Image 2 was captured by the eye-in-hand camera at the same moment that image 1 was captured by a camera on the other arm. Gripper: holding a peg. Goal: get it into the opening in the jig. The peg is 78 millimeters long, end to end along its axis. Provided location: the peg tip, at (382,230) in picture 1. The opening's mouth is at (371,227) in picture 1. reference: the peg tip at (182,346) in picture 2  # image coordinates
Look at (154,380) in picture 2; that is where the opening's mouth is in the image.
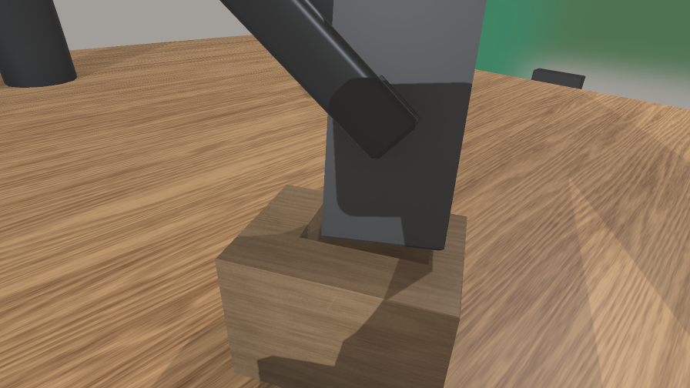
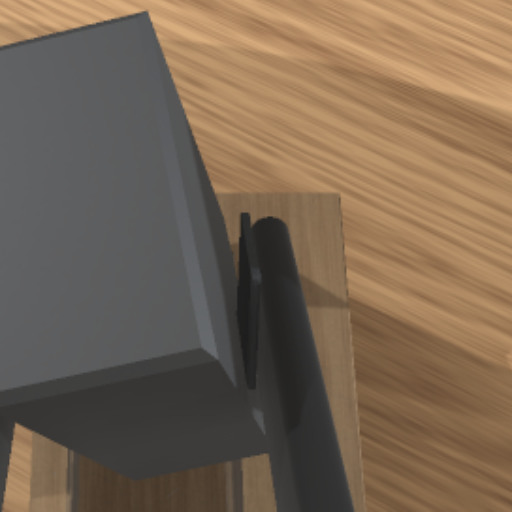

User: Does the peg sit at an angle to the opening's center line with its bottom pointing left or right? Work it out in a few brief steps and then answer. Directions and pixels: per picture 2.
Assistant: Bottom at (182,346)
50 mm back along its center line: (124,266)
If it were straight, that would be at (196,259)
The difference has a component of 72.2 px left
At about 8.23 px/mm, that's 72.2 / 8.23 = 8.8 mm
Its top leans asin(8.8 / 50) = 10° that way, so its bottom points right
Answer: right
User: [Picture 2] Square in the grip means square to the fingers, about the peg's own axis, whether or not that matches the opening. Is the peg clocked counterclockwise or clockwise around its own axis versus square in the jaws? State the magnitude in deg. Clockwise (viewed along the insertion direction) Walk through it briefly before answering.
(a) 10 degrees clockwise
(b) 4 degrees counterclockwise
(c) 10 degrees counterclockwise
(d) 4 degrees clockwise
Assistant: Across its bottom, its midline runs from (123,358) to (242,333)
Square in the fingers, that would run from (122,348) to (243,343)
So it's rolled about 10° counterclockwise
Answer: c
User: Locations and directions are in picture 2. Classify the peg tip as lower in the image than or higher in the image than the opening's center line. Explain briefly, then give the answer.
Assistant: Bottom at (182,346), opening at (154,380)
Gap along the axis ≈ 2.7 mm
Pushed straight in, it lands at (181,349)
Its miss has a component of 30.5 px toward the top of the picture
Scale that way ≈ 6.27 px/mm
Offset = 30.5 / 6.27 = 4.9 mm
Answer: higher
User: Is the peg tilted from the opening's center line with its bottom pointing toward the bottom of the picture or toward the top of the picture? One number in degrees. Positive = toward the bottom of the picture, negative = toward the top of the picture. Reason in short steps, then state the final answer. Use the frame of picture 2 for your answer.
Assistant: Bottom at (182,346)
50 mm back along its center line: (124,266)
If it were straight, that would be at (196,259)
The difference has a component of 5.3 px toward the bottom of the picture
At about 8.04 px/mm, that's 5.3 / 8.04 = 0.7 mm
Its top leans asin(0.7 / 50) = 1° that way, so its bottom points toward the top of the picture
Answer: -1
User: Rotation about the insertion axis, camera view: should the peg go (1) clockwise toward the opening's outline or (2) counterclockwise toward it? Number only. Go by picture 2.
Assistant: 1
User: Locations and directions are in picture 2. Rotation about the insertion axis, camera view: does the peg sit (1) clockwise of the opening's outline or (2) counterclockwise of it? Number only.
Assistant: 2
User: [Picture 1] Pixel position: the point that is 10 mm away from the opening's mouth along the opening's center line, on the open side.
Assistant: (372,203)
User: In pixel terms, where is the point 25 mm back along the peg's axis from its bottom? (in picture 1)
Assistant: (390,157)
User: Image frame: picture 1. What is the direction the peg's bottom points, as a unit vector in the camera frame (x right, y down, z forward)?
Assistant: [-0.07, 0.94, 0.33]
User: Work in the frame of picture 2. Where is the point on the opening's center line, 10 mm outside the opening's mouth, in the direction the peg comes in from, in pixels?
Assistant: (155,368)
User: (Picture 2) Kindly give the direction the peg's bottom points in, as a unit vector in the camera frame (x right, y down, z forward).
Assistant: [0.18, 0.42, 0.89]
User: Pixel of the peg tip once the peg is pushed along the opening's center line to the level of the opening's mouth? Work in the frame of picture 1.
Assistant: (381,237)
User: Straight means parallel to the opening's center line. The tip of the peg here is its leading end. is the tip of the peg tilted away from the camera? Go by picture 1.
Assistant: no
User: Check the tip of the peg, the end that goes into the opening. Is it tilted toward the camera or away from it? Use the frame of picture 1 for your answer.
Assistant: Toward the camera
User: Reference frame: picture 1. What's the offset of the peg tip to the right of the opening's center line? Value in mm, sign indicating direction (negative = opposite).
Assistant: 3.9
